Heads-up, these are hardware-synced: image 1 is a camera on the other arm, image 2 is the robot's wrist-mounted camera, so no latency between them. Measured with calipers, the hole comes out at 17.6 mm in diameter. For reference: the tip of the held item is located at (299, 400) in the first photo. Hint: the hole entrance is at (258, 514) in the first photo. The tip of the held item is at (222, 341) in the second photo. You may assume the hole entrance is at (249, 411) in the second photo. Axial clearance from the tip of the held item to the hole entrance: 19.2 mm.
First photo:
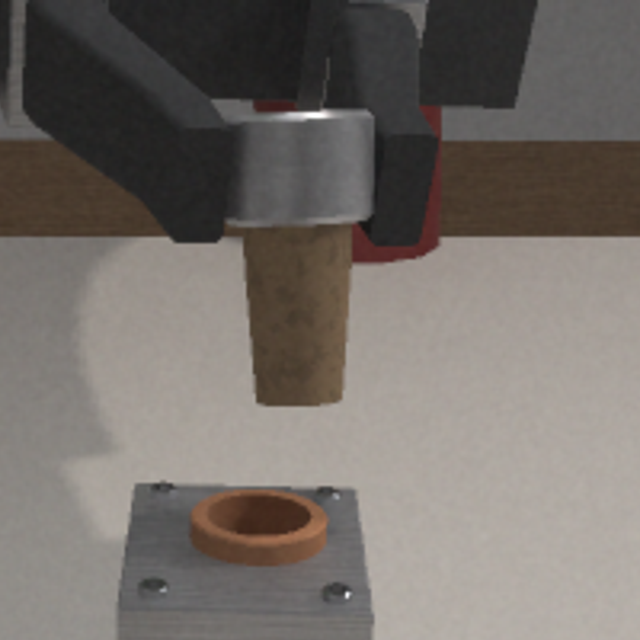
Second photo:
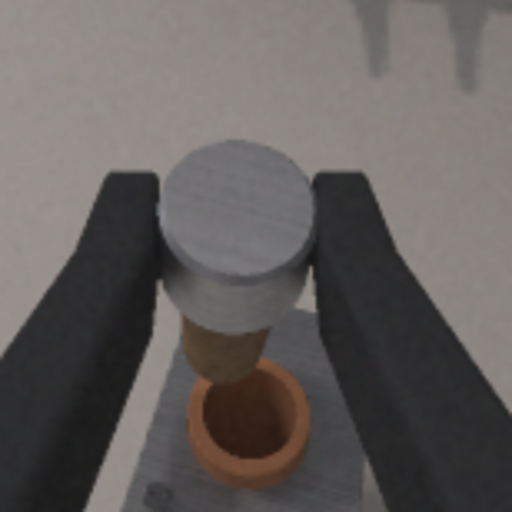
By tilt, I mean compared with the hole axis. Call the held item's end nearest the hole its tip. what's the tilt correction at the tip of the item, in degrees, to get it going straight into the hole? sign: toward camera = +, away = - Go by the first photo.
-11.3°
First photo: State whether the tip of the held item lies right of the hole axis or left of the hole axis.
Right
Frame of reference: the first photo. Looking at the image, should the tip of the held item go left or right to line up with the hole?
Left
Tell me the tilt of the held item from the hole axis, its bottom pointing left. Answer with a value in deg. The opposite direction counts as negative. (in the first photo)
-3.7
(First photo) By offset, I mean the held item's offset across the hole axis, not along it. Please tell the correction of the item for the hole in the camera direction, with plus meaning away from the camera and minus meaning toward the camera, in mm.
-1.9 mm
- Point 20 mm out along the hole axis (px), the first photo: (264, 398)
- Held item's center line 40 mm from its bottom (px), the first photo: (296, 134)
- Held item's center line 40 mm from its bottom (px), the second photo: (238, 215)
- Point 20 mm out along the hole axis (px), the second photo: (257, 338)
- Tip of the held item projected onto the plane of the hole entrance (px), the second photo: (217, 411)
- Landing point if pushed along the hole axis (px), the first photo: (292, 511)
